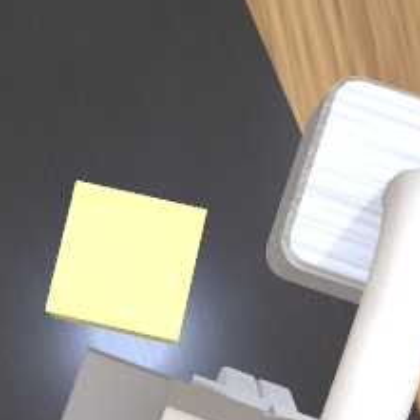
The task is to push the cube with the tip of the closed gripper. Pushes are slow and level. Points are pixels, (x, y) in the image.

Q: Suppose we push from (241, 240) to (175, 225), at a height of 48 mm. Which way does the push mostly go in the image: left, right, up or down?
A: left

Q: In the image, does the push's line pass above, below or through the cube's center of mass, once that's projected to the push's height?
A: Above it

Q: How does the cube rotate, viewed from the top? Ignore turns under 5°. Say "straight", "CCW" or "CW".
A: CCW
